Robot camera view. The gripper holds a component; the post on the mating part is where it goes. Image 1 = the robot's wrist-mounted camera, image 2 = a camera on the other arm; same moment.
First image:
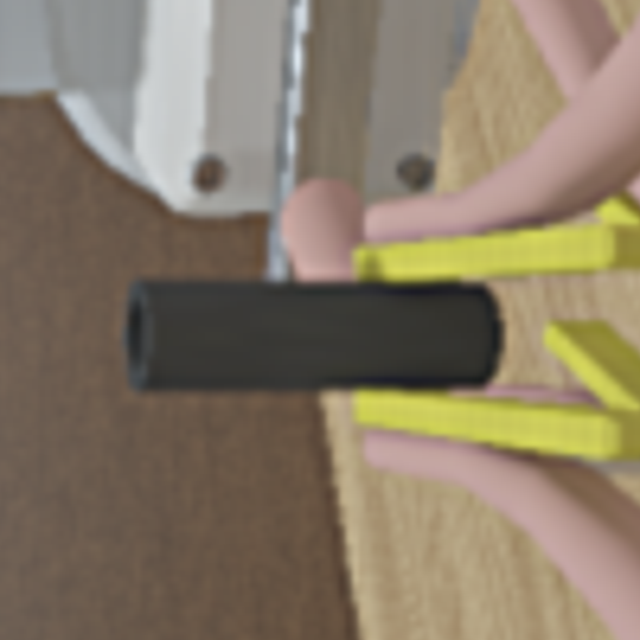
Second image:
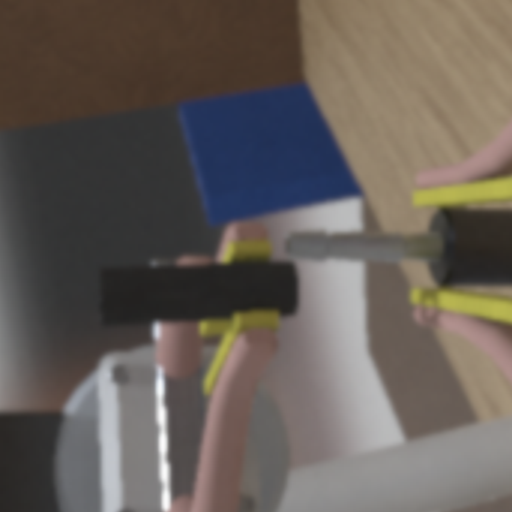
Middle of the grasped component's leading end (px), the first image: (484, 336)
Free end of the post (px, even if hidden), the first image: (522, 453)
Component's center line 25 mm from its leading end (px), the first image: (137, 335)
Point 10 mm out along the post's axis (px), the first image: (384, 463)
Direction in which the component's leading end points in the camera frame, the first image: [0.95, 0.01, 0.32]
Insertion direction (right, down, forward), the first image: [0.95, -0.03, 0.32]
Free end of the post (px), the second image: (287, 245)
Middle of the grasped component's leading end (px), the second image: (294, 288)
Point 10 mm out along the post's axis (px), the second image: (216, 244)
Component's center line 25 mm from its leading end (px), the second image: (101, 296)
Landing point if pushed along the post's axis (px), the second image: (296, 288)
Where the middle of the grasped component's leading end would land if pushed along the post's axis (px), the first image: (489, 335)

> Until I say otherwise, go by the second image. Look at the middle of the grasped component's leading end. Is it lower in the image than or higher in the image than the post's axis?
Lower

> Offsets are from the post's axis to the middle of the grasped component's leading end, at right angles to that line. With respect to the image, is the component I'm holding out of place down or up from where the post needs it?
down

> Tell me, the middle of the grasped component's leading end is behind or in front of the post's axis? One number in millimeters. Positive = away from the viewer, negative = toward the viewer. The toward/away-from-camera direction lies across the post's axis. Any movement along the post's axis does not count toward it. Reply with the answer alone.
-7

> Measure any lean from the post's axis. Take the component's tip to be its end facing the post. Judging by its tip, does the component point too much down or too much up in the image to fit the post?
up
